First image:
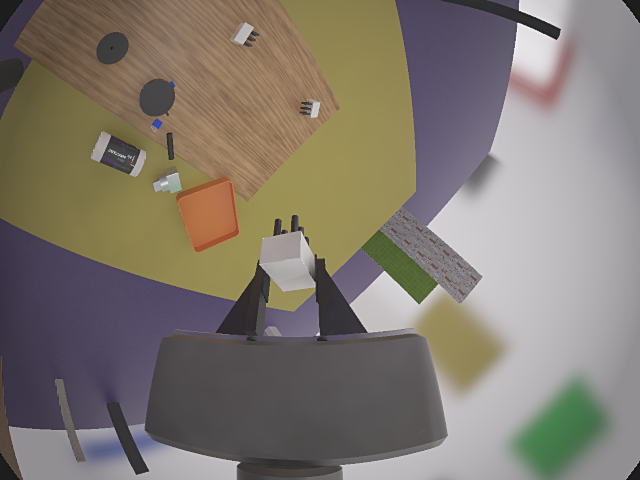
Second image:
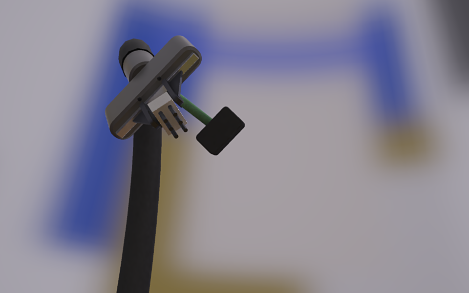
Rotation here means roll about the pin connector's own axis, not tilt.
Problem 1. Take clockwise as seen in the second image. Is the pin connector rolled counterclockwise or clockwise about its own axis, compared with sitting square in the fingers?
Clockwise
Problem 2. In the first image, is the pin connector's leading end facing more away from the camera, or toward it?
Away
